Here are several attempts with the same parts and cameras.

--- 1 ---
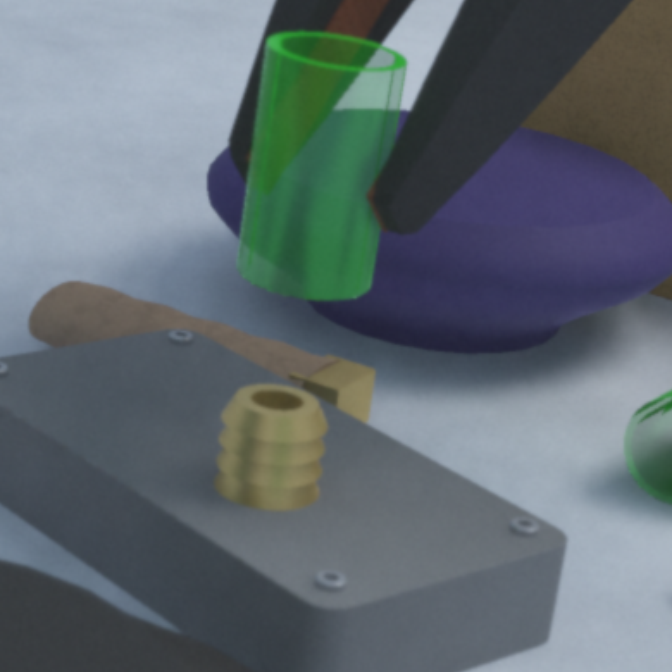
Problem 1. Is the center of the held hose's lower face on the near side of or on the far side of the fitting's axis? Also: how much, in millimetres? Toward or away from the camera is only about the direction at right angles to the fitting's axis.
Far side, 2.3 mm
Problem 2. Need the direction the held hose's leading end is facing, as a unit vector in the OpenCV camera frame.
[-0.14, 0.90, 0.42]

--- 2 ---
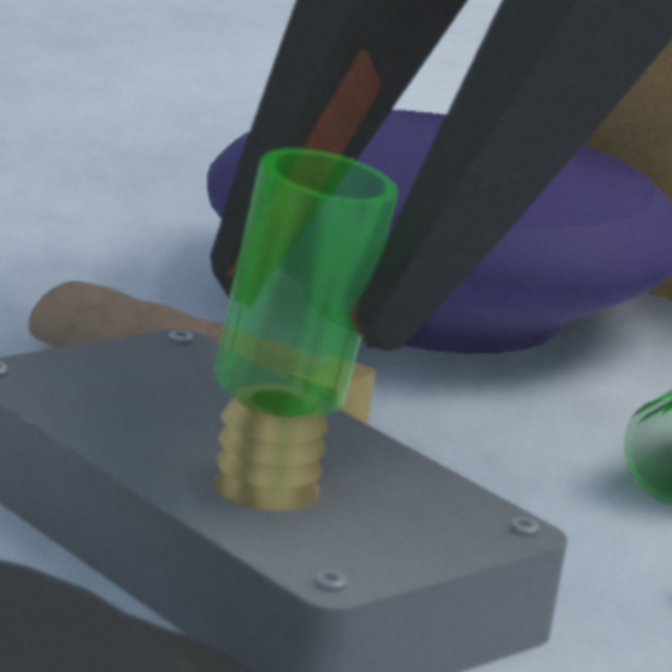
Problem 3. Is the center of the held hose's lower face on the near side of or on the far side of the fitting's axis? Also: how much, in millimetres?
Near side, 0.1 mm
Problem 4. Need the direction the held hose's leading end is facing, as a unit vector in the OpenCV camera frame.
[-0.22, 0.87, 0.45]

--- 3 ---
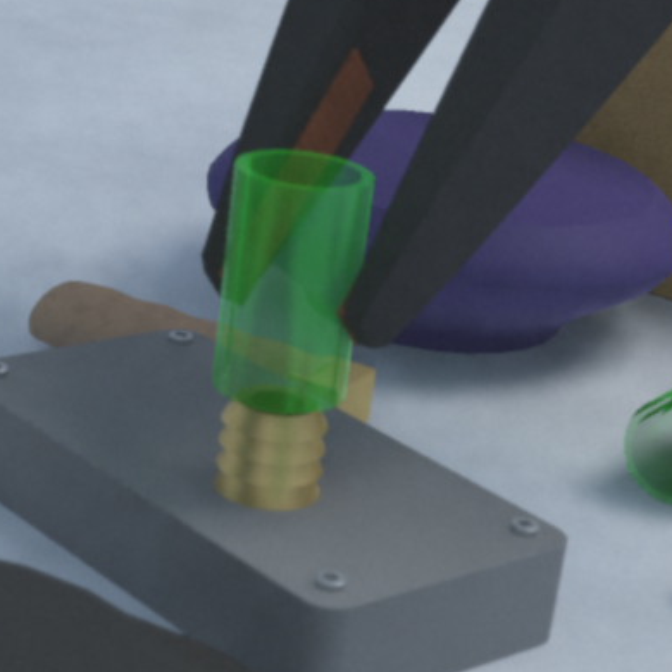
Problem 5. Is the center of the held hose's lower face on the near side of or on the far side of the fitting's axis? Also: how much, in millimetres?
0.0 mm
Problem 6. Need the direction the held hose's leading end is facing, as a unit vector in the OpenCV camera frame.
[-0.12, 0.91, 0.40]

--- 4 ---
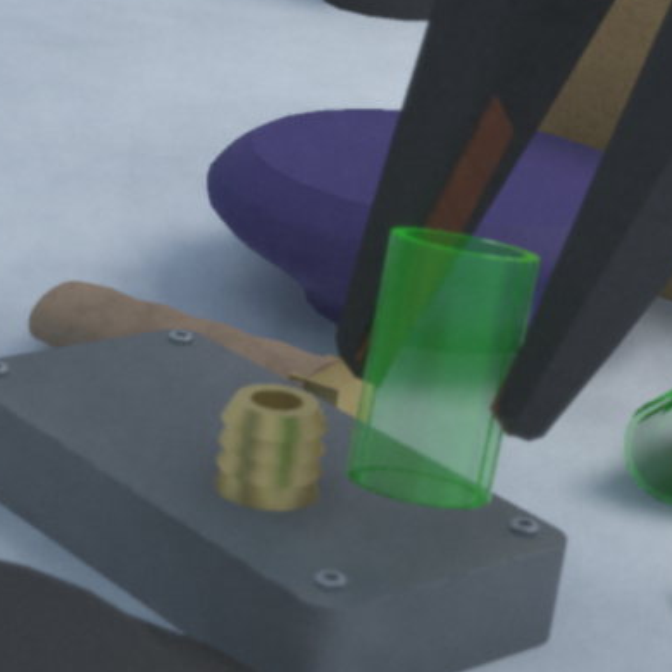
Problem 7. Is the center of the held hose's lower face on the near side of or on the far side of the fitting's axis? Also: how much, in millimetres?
Near side, 26.5 mm
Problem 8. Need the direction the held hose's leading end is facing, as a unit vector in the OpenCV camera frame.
[-0.18, 0.96, 0.24]

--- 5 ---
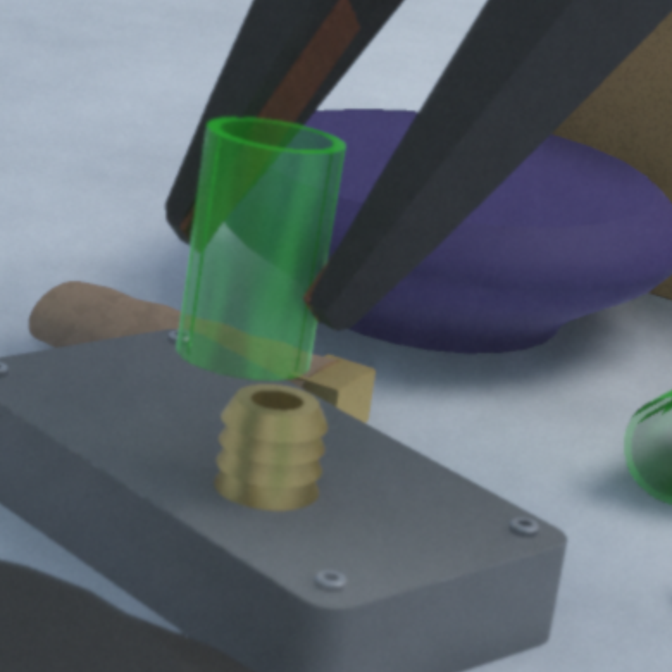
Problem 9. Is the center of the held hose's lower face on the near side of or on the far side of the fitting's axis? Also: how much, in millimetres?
Near side, 0.7 mm
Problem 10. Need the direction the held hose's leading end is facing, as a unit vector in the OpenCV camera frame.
[-0.15, 0.92, 0.35]

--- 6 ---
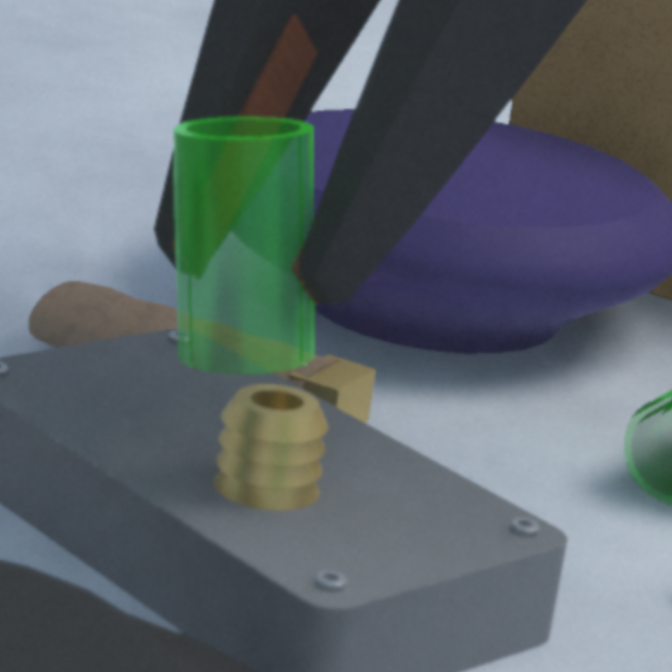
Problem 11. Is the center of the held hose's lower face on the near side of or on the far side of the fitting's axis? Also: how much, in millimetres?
Near side, 2.2 mm
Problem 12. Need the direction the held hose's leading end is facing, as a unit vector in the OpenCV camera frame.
[0.01, 0.95, 0.31]

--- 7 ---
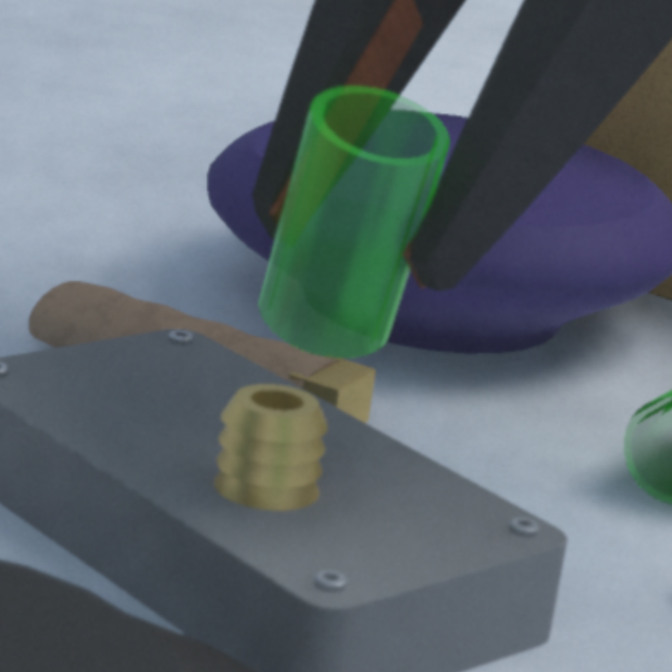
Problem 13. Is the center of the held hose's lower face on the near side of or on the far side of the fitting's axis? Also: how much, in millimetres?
Far side, 2.9 mm
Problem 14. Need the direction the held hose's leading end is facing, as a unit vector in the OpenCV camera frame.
[-0.23, 0.74, 0.63]

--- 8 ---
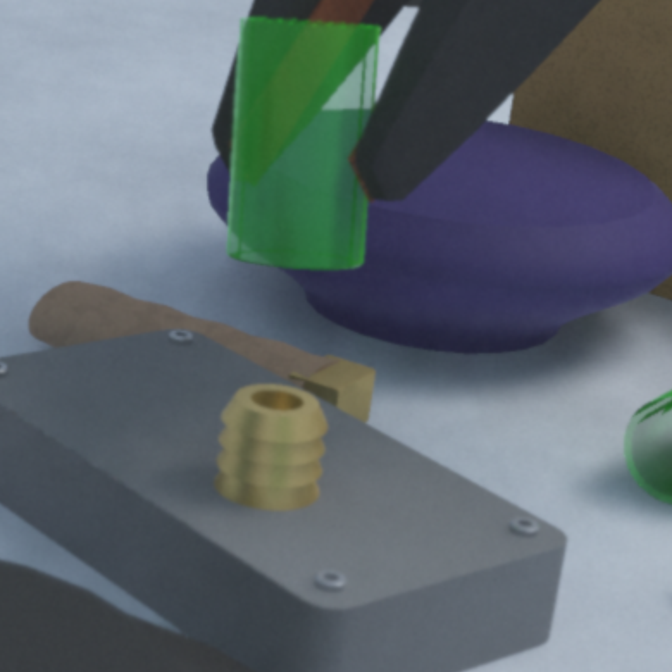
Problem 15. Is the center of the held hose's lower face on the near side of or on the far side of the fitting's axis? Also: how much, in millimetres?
0.0 mm
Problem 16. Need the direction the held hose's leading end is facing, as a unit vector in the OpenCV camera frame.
[-0.07, 0.97, 0.23]
